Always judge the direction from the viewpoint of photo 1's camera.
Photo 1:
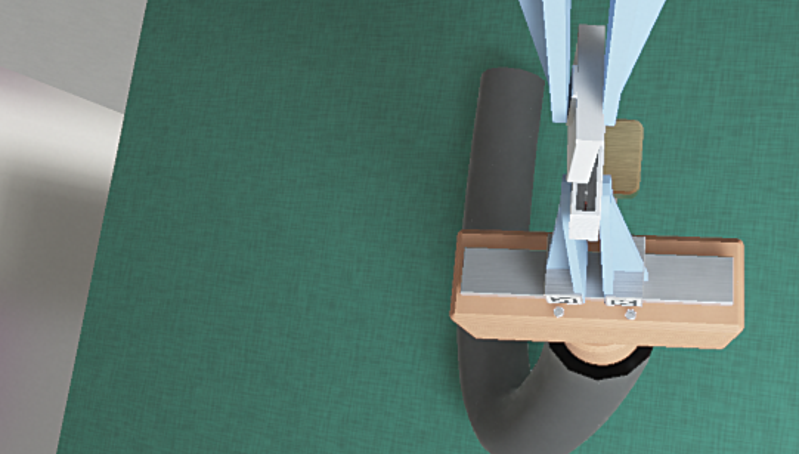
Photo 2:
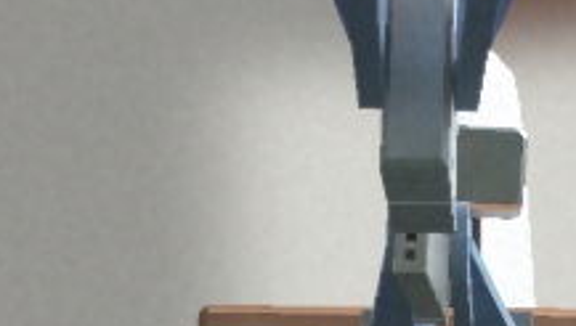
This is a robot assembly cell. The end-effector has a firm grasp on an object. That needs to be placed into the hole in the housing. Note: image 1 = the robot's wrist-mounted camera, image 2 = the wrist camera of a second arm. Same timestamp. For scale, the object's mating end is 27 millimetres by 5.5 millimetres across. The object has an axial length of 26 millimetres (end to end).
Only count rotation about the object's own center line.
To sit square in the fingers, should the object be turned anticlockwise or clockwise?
Clockwise
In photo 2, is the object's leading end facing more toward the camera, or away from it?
Toward
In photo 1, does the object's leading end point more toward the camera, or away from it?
Away
